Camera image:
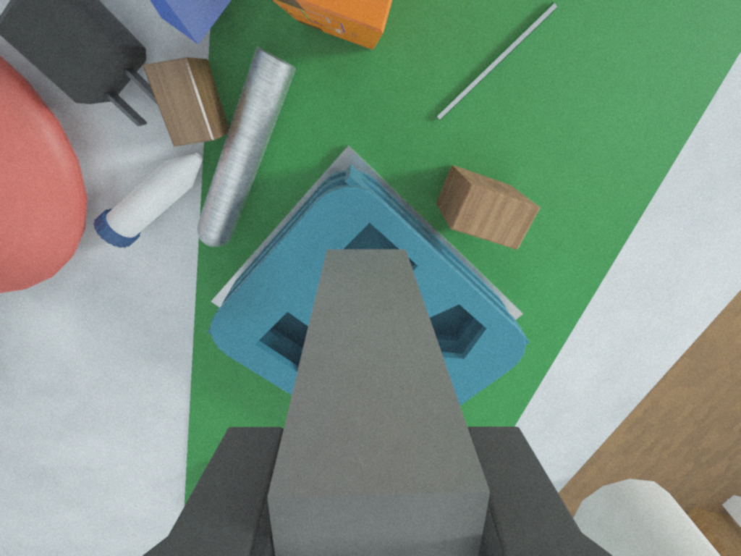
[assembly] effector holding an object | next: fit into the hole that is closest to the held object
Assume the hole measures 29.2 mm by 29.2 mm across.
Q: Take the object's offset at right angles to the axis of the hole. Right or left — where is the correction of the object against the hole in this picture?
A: Right
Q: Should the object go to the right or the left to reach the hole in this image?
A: The right
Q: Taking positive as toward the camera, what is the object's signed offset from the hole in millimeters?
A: +6.2 mm
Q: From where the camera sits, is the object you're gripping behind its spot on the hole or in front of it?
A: In front
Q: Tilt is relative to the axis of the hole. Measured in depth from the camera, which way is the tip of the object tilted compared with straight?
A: Away from the camera
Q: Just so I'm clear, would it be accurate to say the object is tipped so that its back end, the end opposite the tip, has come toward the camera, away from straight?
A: Yes
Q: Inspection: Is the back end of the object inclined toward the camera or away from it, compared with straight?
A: The back end is inclined 5.1° toward the camera.
